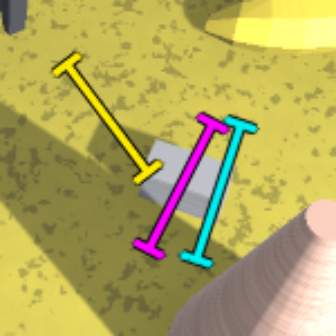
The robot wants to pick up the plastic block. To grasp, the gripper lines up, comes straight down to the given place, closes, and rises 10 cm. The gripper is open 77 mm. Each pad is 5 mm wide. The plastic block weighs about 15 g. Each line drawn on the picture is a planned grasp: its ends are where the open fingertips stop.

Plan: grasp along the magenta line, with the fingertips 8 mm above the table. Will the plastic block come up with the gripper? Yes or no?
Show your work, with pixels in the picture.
Open fingertips: (148, 249) and (212, 123)
Way in: clear.
The fingers overlap it by 13 mm from their tips.
Width at the pads: 20 mm
Once gripped, the pads press on it head-on.
Weight: about 15 g
Center of mass: (186, 181), 2 mm horizontally from the middle of where it's gripped
The pads can hold that.
Answer: Yes
